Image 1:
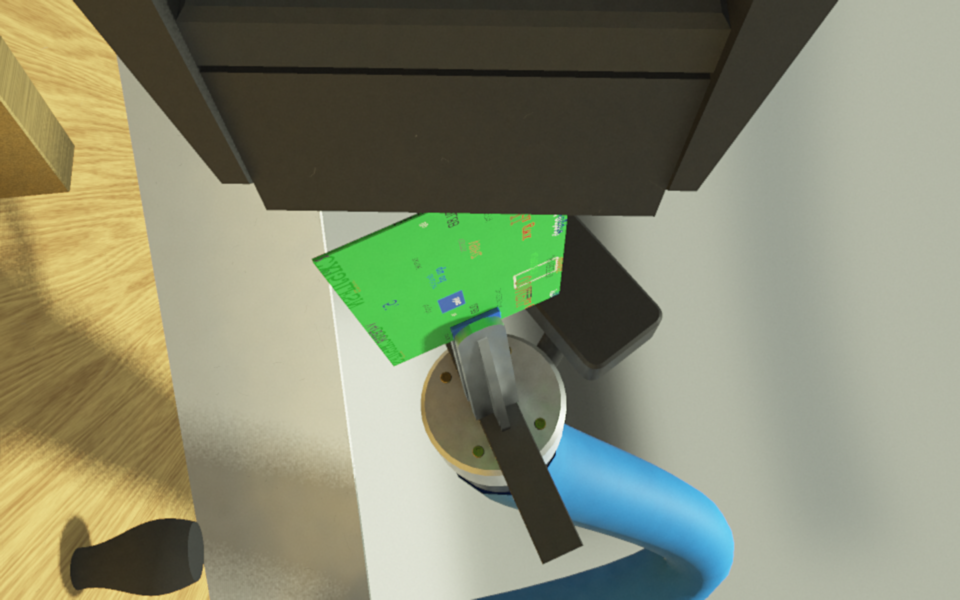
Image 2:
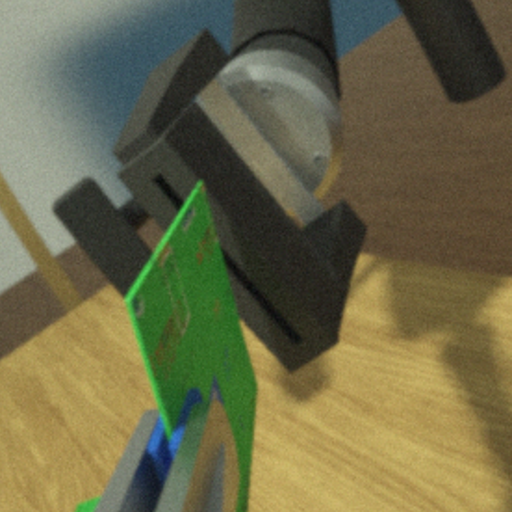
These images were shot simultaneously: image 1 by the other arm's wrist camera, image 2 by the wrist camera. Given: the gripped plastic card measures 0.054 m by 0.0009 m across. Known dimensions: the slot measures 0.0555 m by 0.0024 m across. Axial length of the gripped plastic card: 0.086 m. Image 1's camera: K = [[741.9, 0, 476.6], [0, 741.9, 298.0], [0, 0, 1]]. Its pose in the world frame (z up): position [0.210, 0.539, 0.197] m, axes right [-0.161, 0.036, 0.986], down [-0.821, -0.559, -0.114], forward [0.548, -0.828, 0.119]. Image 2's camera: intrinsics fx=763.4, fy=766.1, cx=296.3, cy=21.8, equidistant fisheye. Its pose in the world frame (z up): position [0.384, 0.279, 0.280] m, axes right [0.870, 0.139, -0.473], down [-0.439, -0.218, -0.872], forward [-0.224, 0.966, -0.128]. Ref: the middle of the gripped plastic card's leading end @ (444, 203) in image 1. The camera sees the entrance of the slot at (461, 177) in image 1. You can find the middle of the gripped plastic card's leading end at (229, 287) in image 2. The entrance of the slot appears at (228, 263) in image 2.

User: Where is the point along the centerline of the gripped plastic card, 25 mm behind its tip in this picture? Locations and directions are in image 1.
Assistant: (456, 252)
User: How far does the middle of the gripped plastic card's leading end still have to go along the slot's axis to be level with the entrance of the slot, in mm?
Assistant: 6.1 mm
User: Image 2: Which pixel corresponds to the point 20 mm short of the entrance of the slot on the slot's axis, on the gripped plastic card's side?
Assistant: (217, 298)
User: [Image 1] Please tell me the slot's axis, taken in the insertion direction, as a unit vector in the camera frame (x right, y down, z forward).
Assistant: [0.00, -0.43, -0.90]
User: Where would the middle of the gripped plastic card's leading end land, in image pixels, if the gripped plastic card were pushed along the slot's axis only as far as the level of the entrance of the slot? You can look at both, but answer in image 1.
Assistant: (442, 185)
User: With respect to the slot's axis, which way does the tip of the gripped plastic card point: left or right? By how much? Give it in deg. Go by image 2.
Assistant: 0.9 degrees left
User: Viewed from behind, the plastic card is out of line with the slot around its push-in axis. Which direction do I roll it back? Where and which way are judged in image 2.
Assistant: Counterclockwise
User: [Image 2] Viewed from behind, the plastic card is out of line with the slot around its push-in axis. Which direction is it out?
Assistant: Clockwise
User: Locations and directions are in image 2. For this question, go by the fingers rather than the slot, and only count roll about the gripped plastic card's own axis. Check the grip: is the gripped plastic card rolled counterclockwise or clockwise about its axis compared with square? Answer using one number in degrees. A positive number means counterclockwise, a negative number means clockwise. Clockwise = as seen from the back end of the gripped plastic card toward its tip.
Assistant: 0.0
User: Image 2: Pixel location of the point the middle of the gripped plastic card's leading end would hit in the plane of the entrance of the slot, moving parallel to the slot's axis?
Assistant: (232, 277)
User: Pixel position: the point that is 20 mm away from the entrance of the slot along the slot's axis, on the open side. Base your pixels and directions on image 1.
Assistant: (463, 232)
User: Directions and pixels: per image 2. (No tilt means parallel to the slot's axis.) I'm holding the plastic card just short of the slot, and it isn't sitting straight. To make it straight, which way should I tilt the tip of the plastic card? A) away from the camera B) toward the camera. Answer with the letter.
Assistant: B
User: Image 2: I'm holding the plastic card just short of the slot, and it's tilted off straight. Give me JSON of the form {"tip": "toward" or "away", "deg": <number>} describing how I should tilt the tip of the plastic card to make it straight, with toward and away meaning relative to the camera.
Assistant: {"tip": "toward", "deg": 7.9}
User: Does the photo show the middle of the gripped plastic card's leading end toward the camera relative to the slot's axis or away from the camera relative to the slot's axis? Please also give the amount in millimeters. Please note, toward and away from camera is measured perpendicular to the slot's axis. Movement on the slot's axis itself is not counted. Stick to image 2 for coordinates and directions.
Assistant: 3.4 mm away
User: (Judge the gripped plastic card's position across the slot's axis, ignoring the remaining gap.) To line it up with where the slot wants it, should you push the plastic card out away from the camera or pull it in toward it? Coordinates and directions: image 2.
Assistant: Pull in
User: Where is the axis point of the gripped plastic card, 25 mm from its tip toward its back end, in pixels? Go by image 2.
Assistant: (220, 324)
